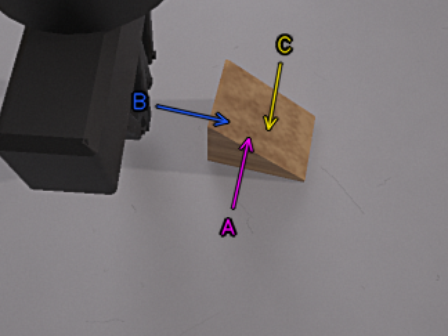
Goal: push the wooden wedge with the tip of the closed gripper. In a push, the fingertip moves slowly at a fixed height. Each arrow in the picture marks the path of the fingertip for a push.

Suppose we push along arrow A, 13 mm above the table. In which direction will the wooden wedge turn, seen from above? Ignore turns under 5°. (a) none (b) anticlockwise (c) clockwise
a
